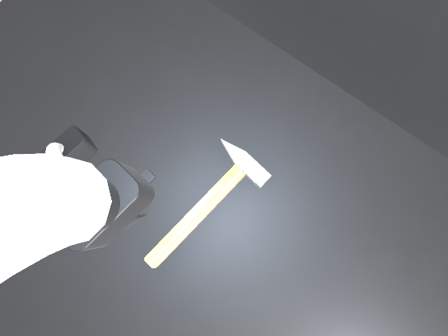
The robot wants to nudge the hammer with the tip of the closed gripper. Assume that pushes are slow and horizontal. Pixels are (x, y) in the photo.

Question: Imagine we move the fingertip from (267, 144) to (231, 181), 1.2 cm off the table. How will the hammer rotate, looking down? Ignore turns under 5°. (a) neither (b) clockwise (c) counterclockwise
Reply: a
